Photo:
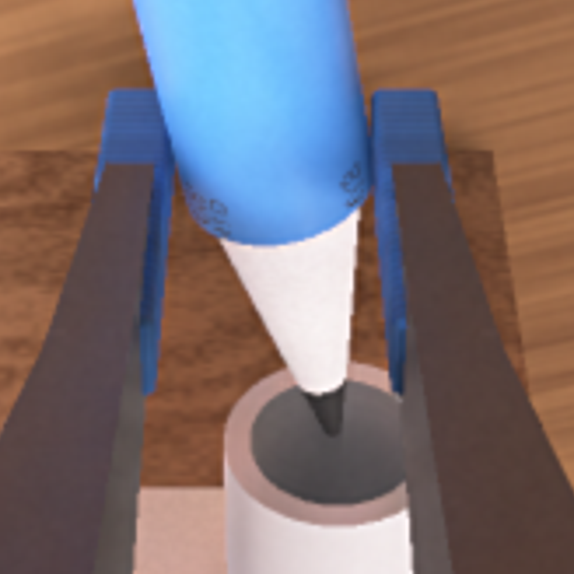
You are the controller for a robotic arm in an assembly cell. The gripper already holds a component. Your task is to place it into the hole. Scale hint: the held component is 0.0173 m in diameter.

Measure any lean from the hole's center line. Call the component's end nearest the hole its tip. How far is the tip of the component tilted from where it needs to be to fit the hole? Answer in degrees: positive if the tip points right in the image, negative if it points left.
+9°
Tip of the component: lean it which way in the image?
Left
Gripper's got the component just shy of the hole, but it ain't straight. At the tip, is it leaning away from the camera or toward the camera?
Away
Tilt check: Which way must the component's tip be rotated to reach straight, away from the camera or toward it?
The tip must be rotated 4° toward the camera.
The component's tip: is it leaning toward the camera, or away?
away
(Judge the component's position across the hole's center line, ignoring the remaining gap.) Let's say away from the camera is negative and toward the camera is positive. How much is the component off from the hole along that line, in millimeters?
+0.9 mm
